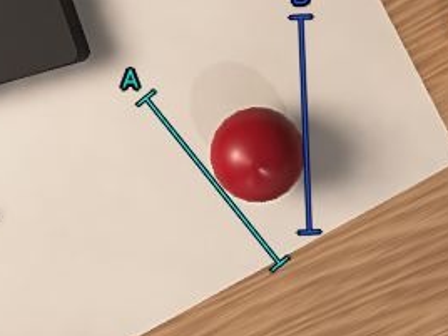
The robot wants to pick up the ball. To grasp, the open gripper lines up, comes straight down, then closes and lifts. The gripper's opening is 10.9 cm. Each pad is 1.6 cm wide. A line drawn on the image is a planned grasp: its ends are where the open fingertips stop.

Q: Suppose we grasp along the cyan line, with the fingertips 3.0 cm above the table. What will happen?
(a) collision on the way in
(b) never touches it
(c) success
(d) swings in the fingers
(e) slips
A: e
